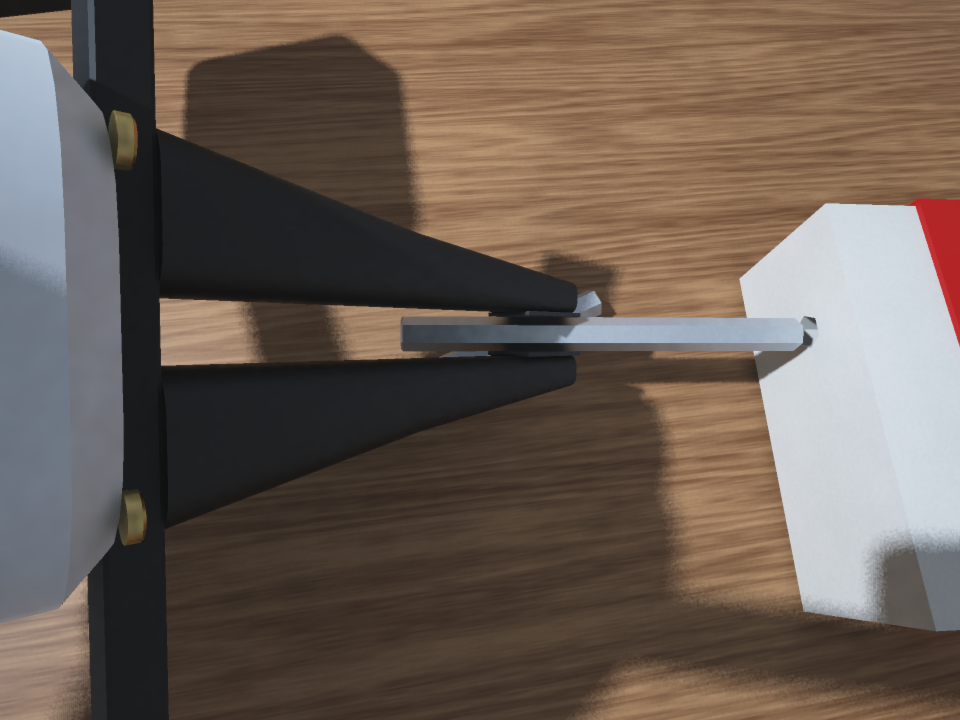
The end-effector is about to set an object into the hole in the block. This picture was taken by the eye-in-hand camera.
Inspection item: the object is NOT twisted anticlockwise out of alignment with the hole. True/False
True
